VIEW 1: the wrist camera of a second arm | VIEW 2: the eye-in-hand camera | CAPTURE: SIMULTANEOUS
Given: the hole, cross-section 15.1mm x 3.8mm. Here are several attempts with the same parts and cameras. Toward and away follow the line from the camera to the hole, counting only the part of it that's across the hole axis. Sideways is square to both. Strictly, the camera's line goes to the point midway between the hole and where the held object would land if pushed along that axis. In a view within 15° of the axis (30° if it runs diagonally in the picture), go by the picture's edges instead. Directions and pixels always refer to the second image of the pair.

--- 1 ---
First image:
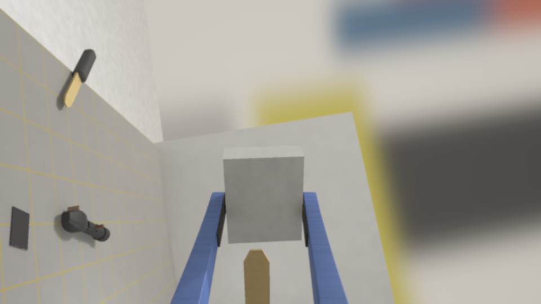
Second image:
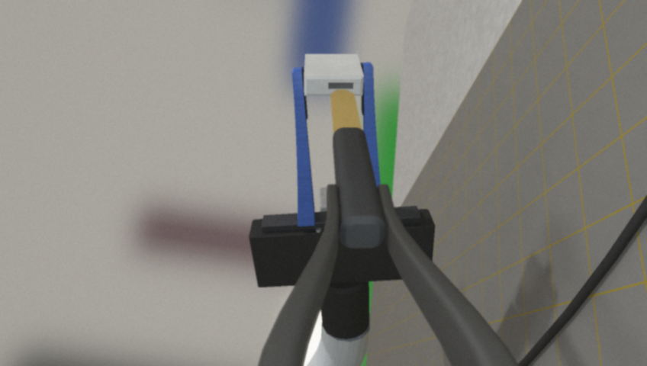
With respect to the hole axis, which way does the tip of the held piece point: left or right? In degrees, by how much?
0°
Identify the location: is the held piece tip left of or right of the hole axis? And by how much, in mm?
0 mm
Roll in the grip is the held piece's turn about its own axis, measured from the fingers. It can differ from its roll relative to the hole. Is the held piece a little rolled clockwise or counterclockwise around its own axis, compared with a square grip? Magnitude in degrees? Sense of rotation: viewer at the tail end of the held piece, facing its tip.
0°
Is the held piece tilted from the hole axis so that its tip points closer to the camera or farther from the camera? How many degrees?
0°
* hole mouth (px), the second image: (340, 85)
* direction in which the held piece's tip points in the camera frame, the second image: [0.00, -0.55, 0.83]

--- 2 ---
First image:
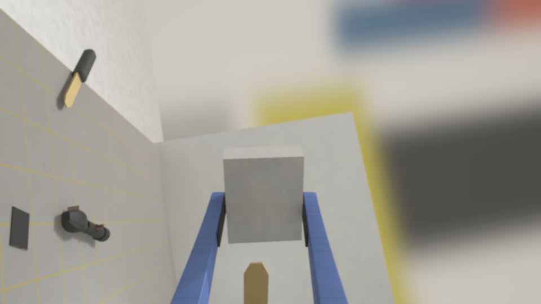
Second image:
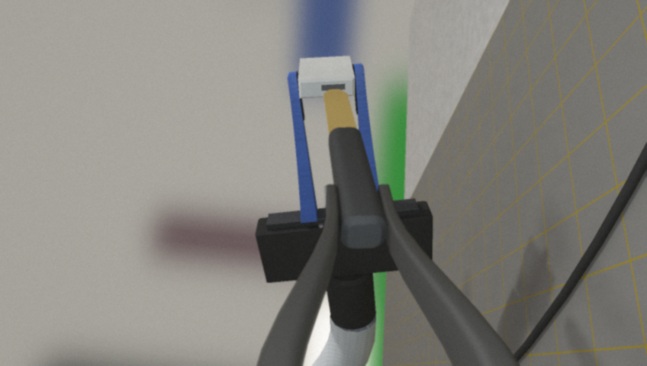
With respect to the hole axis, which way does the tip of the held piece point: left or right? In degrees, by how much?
left, 2°
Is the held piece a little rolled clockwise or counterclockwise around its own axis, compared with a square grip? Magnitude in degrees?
0°
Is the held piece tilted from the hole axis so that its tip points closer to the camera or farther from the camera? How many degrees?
0°
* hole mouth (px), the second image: (333, 87)
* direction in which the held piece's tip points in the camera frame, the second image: [-0.04, -0.55, 0.83]

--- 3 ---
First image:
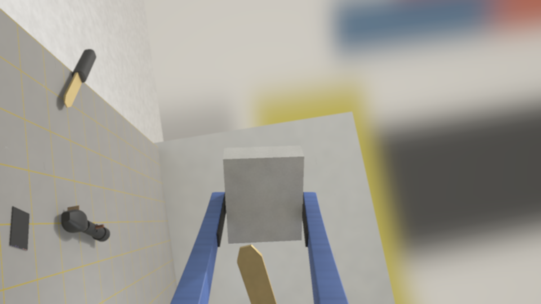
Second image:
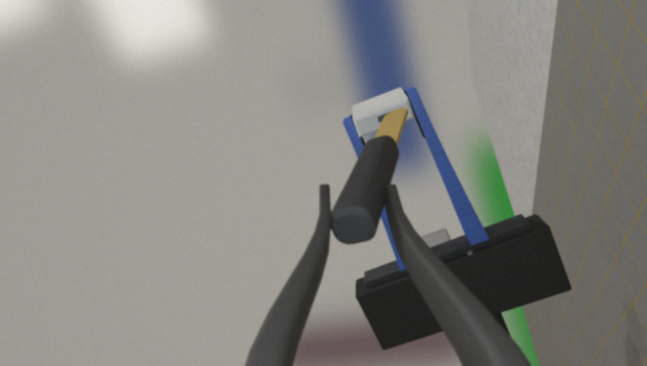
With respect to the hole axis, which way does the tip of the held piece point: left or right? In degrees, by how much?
right, 12°
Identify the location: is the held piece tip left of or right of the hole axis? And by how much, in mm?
right, 4 mm
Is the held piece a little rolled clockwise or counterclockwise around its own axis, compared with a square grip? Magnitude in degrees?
counterclockwise, 24°
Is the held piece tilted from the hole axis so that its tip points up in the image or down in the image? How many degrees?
up, 6°
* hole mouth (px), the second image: (389, 115)
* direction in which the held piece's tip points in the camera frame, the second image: [0.28, -0.45, 0.85]

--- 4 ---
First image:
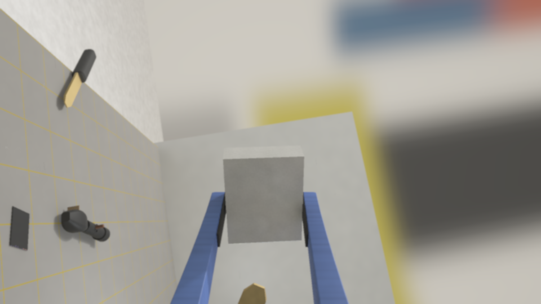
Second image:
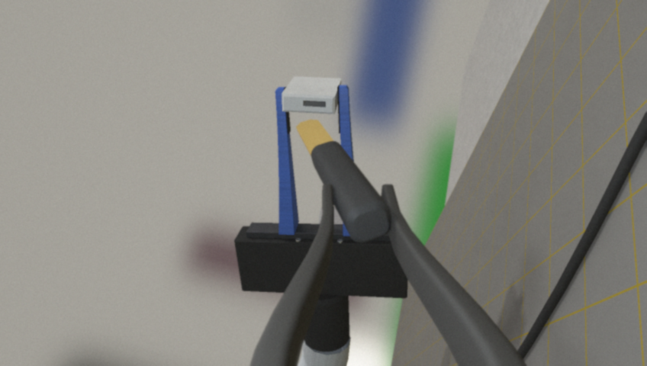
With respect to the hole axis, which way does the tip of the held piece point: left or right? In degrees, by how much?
left, 15°
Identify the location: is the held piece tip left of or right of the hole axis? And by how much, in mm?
0 mm
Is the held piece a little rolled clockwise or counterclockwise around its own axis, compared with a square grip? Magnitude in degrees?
counterclockwise, 15°
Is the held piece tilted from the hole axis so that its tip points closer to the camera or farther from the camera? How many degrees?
farther, 13°
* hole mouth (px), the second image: (314, 104)
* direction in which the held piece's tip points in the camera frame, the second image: [-0.18, -0.39, 0.90]
